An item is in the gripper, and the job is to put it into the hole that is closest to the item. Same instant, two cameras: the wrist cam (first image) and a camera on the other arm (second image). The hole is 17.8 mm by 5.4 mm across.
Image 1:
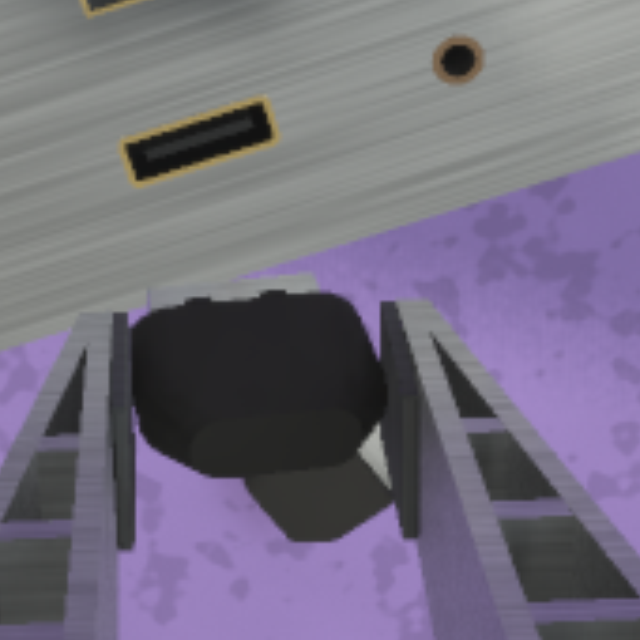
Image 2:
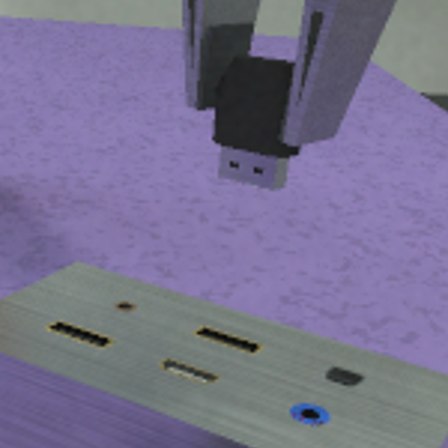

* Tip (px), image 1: (230, 299)
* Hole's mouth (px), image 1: (199, 141)
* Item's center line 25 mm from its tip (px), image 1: (274, 437)
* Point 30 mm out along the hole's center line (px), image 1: (222, 255)
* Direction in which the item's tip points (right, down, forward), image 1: [-0.14, -0.36, 0.92]
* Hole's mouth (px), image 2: (228, 339)
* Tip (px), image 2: (250, 182)
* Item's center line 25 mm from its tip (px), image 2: (264, 64)
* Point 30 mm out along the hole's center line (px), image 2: (245, 230)
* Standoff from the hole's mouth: 42 mm
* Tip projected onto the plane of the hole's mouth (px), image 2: (225, 341)
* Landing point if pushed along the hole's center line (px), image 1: (196, 132)

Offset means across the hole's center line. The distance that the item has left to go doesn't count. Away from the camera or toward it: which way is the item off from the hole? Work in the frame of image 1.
toward

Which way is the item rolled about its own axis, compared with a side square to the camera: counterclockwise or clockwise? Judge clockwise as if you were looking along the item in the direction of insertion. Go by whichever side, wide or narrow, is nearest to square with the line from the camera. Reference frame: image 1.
Clockwise

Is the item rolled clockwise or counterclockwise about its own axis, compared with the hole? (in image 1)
Clockwise

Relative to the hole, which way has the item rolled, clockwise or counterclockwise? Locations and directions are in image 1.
Clockwise

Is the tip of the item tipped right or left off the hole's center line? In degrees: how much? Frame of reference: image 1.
Left, 3 degrees

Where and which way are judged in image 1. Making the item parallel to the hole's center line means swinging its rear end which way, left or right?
Left

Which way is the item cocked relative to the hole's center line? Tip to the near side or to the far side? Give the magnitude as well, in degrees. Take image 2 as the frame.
Near side, 3 degrees
